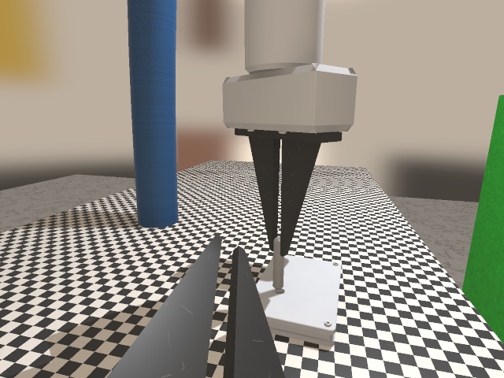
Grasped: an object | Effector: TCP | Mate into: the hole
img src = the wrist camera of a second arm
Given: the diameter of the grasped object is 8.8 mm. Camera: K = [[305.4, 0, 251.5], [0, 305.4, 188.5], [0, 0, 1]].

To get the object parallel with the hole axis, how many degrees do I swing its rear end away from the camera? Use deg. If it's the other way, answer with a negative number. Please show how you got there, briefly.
If it were straight, the object would be seen about 59° from end-on
It's seen about 65° from end-on
Its rear end leans 65 - 59 = 6° away from the camera, so its tip points towards the camera
So: -6
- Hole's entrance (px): (279, 290)
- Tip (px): (277, 287)
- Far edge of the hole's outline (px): (279, 288)
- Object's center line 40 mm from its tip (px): (279, 240)
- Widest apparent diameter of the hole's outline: 11 px
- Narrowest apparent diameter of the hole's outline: 6 px
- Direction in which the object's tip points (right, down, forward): [-0.02, 0.99, 0.13]
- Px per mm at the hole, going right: 1.2
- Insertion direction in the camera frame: [-0.02, 0.97, 0.22]
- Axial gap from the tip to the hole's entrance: 3.3 mm
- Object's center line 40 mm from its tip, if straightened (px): (279, 242)
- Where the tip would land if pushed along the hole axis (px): (277, 291)
